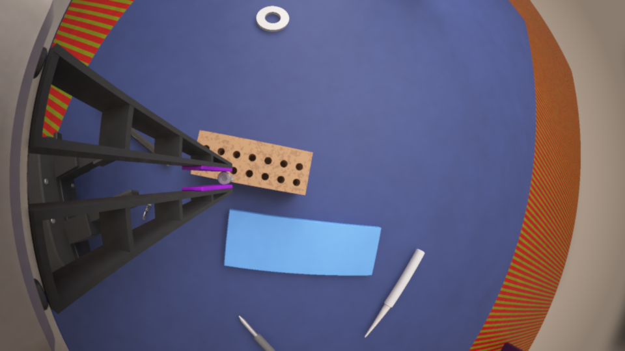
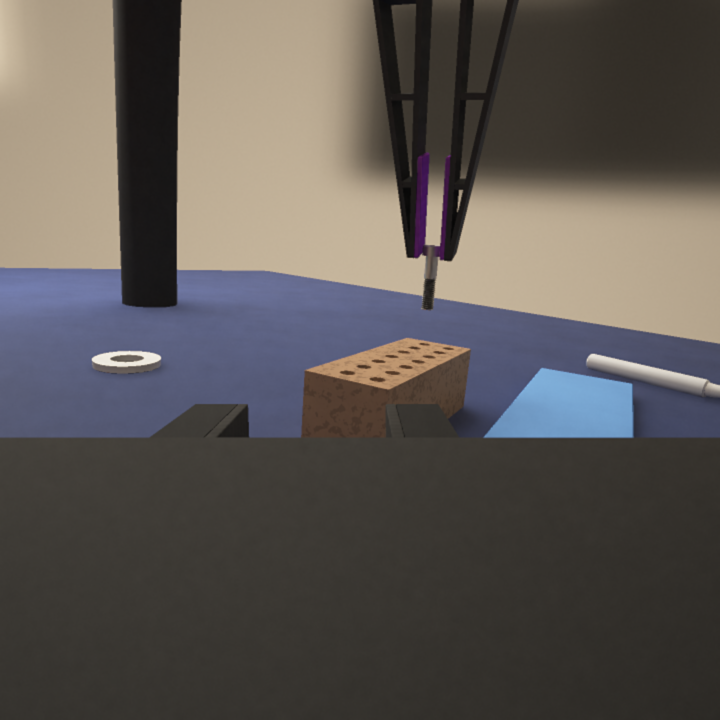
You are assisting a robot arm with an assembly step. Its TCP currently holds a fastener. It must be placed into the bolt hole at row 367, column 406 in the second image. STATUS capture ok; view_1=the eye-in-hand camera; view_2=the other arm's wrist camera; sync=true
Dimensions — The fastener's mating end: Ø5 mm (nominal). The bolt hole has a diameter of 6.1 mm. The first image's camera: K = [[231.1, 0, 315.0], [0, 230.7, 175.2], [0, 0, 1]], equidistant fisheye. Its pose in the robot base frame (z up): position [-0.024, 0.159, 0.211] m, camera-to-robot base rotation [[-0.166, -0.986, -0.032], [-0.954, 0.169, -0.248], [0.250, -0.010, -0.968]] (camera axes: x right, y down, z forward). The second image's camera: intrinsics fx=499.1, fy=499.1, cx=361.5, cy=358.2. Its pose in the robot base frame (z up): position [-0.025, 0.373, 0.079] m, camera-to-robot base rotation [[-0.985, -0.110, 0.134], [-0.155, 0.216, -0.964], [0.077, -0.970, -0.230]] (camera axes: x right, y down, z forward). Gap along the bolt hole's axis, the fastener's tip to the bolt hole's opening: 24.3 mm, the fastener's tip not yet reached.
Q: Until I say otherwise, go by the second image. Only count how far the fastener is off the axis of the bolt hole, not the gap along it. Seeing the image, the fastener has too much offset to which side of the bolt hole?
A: The right
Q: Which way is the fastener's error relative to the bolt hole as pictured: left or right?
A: Right
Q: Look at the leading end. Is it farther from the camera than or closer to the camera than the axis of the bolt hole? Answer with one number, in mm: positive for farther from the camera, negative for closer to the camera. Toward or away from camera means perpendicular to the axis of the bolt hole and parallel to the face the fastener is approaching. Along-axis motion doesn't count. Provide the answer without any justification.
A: -0.9
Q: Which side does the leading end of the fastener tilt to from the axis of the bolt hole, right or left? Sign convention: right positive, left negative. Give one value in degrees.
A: 0.7
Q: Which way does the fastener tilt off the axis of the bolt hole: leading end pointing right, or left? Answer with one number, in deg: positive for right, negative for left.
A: 0.7
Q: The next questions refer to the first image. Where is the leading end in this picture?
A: (230, 178)
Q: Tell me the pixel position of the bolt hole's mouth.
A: (233, 170)
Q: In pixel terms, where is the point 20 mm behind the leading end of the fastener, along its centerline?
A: (225, 178)
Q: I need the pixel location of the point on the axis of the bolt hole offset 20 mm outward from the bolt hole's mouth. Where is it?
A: (230, 169)
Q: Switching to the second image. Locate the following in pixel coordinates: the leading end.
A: (427, 309)
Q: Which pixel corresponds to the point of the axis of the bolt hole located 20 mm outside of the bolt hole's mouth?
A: (411, 318)
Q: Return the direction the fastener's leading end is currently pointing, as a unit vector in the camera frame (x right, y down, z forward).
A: [-0.06, 0.96, 0.26]
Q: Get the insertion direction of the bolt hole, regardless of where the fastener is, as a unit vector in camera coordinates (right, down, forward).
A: [-0.08, 0.97, 0.23]
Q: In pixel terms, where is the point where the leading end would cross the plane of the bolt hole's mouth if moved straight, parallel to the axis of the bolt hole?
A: (420, 369)
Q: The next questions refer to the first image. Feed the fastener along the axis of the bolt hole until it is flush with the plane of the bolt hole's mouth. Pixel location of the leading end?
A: (233, 178)
